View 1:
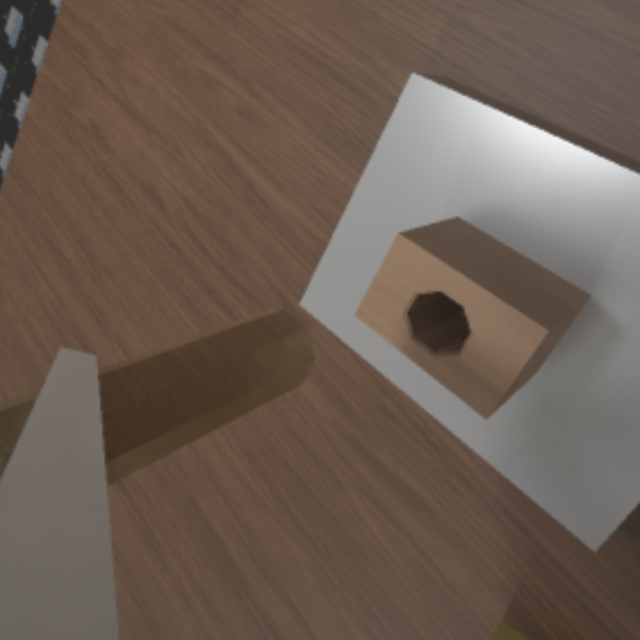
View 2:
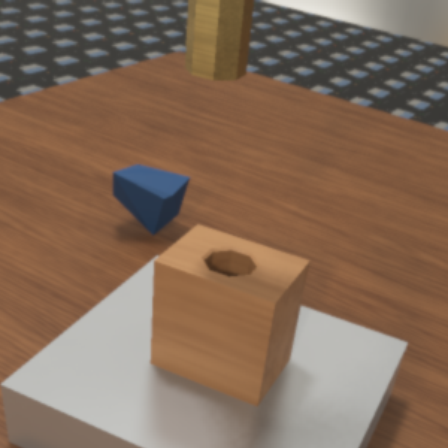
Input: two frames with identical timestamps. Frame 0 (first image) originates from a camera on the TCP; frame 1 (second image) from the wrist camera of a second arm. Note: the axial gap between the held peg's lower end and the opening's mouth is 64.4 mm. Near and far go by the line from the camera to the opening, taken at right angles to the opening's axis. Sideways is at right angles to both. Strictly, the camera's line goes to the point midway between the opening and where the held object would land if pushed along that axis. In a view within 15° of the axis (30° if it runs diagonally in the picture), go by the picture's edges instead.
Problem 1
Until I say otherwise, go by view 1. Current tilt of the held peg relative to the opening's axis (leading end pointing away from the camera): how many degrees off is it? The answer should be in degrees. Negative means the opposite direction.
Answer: 0

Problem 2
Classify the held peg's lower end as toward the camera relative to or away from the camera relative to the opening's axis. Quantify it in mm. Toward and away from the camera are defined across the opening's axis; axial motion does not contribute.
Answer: 5.6 mm away

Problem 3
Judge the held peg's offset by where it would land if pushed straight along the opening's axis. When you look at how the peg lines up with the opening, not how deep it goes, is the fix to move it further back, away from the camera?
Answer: No
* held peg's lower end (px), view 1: (281, 346)
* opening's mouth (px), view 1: (436, 322)
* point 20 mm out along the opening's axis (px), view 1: (407, 338)
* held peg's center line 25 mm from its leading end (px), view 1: (213, 376)
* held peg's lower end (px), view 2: (215, 71)
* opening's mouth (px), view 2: (230, 261)
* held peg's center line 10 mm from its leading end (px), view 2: (218, 37)
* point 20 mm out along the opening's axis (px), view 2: (236, 211)
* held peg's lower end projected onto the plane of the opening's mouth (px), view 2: (200, 249)
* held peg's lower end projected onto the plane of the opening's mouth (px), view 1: (401, 295)
